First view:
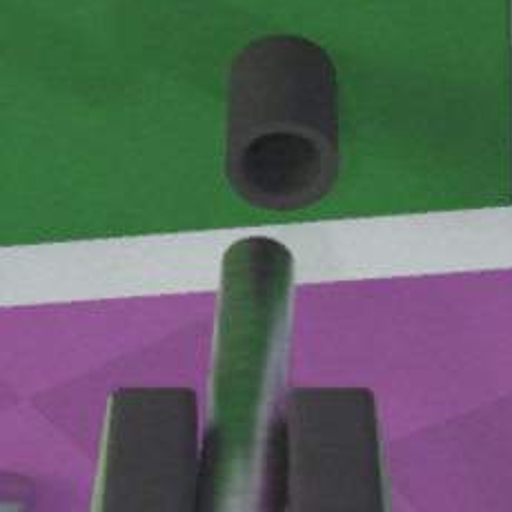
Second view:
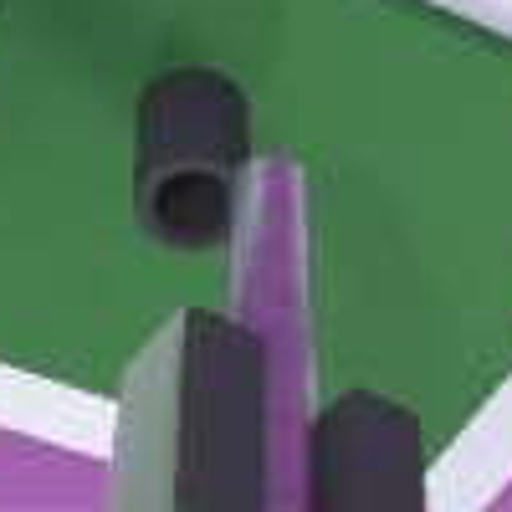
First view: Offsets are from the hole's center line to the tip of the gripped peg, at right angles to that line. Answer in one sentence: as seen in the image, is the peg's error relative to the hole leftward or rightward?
Its error is leftward.
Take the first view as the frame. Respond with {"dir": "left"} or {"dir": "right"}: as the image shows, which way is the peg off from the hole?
{"dir": "left"}
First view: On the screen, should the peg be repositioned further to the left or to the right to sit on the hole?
It should be repositioned further to the right.
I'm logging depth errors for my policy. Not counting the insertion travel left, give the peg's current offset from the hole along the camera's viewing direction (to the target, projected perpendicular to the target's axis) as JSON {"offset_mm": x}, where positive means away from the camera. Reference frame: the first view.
{"offset_mm": 10.1}
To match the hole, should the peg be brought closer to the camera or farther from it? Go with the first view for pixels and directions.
Closer
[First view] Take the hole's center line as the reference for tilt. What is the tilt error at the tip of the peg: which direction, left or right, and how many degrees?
Right, 2°
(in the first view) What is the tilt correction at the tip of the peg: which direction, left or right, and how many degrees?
Left, 2°
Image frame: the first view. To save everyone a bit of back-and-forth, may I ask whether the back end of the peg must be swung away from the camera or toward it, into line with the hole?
Away
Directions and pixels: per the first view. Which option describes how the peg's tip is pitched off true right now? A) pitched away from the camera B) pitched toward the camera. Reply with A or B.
A
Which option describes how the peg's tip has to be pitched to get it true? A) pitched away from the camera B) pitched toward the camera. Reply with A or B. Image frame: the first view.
B
